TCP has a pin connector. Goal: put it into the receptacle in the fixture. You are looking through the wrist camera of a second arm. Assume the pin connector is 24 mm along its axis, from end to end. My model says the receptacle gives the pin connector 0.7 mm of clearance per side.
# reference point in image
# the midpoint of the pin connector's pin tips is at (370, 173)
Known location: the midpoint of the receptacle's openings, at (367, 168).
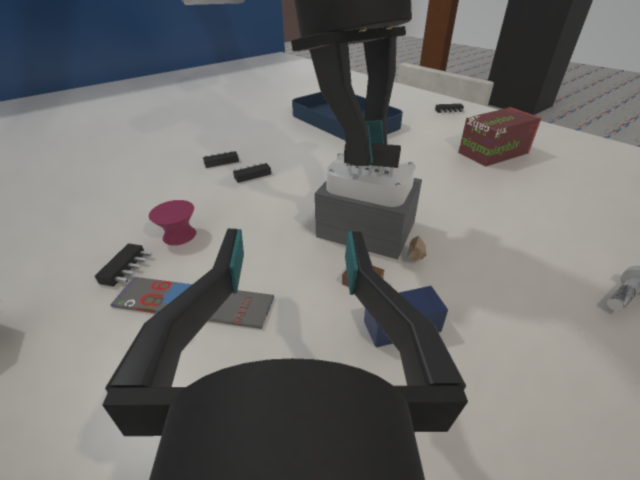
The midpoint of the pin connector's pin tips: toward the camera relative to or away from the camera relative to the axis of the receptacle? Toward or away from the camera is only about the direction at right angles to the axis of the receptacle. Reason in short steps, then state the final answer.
Lower end at (370, 173), receptacle at (367, 168)
Gap along the axis ≈ 1.3 mm
Pushed straight in, it lands at (369, 175)
Its miss has a component of 6.6 px toward the camera
Scale that way ≈ 0.59 px/mm
Offset = 6.6 / 0.59 = 11.2 mm
So: toward
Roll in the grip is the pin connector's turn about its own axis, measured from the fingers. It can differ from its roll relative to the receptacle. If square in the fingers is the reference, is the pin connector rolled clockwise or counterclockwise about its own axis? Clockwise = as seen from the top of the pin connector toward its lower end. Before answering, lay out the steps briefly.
Across its lower end, its midline runs from (348, 171) to (392, 175)
Square in the fingers, that would run from (351, 166) to (389, 181)
So it's rolled about 26° counterclockwise
So: counterclockwise
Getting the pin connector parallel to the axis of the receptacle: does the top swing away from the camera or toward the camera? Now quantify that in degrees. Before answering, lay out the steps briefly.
If it were straight, the pin connector would be seen about 62° from end-on
It's seen about 58° from end-on
Its top leans 62 - 58 = 4° toward the camera, so its lower end points away from the camera
So: away, 4 degrees
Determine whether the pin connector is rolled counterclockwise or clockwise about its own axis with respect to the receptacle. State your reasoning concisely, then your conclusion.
Across its lower end, its midline runs from (348, 171) to (392, 175)
Matched to the receptacle, that would run from (349, 168) to (391, 178)
So it's rolled about 14° counterclockwise
So: counterclockwise
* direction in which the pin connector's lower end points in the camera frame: [0.01, 0.73, 0.68]
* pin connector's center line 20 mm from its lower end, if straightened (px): (371, 149)
